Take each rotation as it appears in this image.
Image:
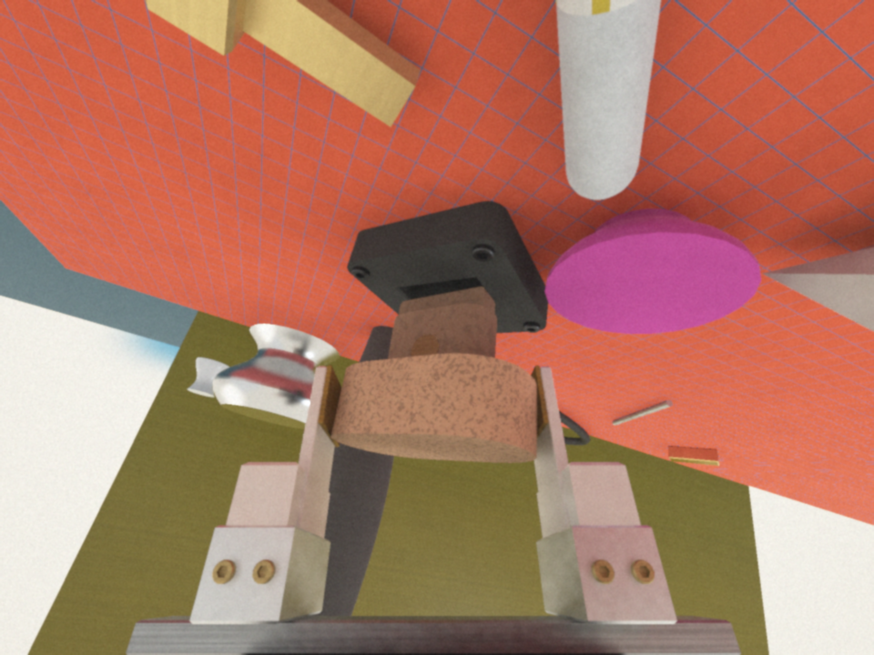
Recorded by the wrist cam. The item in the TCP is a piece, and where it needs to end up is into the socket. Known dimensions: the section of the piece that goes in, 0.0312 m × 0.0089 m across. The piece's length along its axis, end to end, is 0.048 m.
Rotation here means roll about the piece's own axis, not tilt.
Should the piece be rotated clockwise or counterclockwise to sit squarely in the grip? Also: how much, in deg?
29.6 degrees clockwise

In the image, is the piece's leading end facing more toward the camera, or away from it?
Away
